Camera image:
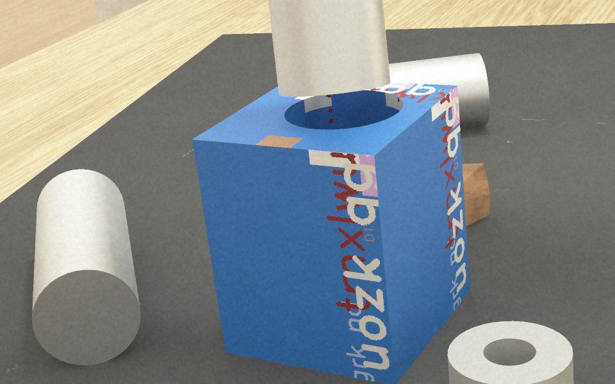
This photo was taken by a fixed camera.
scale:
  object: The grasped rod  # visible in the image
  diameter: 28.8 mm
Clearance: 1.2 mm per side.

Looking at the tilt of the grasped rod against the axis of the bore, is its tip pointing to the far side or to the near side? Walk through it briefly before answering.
If it were straight, the grasped rod would be seen about 73° from end-on
It's seen about 85° from end-on
Its back end leans 85 - 73 = 12° to the far side, so its tip points to the near side
Answer: Near side
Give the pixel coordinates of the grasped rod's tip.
(334, 88)
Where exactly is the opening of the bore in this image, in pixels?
(343, 108)
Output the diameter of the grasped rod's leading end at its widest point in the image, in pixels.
112
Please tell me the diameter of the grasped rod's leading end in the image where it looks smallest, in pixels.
11
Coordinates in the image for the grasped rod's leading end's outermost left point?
(279, 94)
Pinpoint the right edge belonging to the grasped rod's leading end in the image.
(390, 82)
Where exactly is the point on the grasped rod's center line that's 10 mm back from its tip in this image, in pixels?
(330, 49)
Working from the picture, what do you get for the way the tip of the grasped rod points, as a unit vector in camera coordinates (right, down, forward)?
[0.11, 0.98, 0.18]
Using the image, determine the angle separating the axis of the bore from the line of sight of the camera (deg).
72
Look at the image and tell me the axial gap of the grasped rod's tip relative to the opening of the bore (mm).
6.3
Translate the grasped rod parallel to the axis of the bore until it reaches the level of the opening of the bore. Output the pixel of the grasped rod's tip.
(337, 111)
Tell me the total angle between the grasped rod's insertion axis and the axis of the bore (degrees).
12
